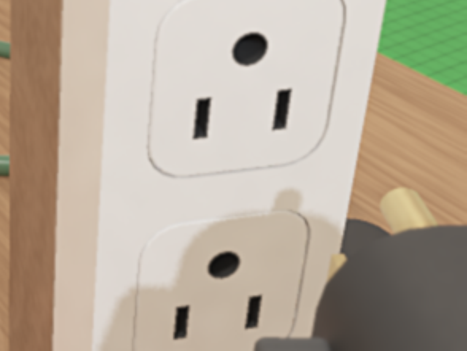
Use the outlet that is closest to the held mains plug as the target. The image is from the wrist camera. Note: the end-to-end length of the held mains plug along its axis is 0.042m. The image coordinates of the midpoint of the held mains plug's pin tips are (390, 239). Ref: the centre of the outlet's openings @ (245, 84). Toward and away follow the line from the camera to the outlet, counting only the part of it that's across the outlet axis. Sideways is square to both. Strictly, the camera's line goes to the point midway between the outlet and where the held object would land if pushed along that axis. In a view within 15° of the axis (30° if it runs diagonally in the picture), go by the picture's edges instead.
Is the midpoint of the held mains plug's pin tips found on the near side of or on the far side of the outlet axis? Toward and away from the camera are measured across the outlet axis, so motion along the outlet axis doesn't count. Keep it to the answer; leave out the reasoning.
far side

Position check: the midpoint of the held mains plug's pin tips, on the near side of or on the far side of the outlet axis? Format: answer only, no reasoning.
far side

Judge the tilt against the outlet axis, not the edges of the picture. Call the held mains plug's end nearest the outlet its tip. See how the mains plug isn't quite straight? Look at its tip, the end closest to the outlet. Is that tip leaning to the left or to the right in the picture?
Right

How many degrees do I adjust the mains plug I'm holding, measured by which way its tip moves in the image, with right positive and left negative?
-9°
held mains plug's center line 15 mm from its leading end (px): (442, 330)
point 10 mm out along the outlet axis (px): (277, 120)
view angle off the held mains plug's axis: 44°
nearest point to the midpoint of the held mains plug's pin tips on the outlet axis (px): (348, 199)
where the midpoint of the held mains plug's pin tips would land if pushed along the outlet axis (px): (283, 120)
